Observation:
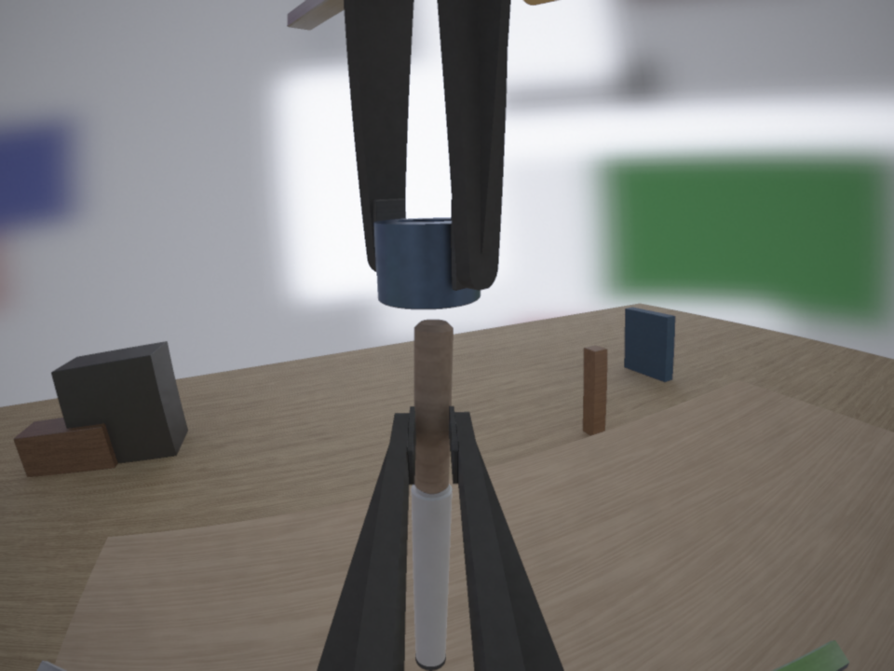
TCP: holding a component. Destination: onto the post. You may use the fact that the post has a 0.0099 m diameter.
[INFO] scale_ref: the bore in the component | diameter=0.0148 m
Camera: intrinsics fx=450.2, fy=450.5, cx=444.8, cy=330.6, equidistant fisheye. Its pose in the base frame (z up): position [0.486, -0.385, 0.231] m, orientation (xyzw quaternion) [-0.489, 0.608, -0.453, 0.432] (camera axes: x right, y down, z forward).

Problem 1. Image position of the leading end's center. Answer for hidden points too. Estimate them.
(429, 297)
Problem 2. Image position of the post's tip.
(433, 322)
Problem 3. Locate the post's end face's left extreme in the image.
(419, 322)
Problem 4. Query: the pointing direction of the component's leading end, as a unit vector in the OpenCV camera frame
[0.02, 0.95, 0.30]
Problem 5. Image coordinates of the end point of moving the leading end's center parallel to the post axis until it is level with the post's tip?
(428, 322)
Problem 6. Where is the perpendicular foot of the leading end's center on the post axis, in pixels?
(434, 297)
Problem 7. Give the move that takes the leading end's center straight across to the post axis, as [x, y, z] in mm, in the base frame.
[-0.2, -1.2, -0.1]
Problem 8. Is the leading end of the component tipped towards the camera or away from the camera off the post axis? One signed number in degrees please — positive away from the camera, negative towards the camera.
+3
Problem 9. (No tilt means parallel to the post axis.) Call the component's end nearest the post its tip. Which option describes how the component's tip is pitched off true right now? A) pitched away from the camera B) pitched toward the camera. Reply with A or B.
A
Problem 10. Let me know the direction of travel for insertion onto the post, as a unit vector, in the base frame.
[0.05, 0.10, -0.99]
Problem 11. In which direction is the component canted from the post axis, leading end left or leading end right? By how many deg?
2 degrees right
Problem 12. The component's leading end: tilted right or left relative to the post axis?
right
